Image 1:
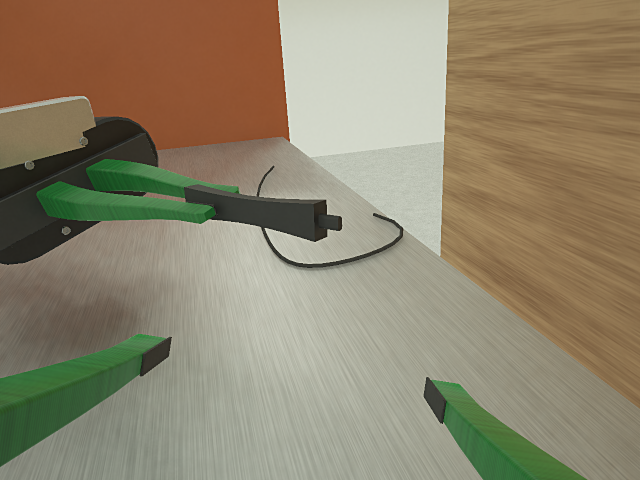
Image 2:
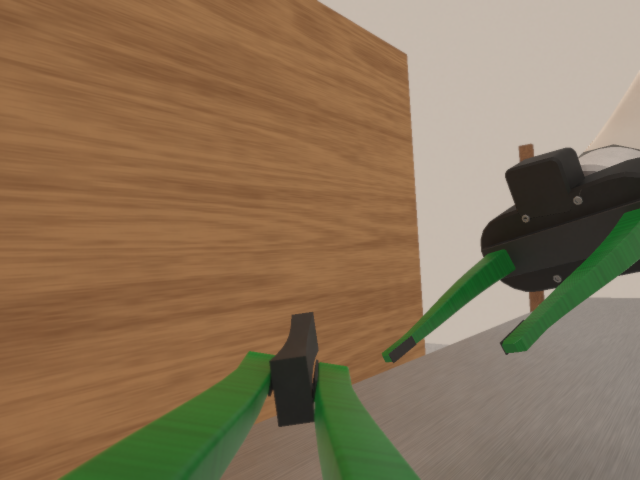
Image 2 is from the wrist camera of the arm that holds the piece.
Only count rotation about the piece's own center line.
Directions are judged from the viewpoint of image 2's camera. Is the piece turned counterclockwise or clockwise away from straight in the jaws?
counterclockwise
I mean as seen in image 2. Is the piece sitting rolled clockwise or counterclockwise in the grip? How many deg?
counterclockwise, 17.0°
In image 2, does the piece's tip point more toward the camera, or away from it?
away
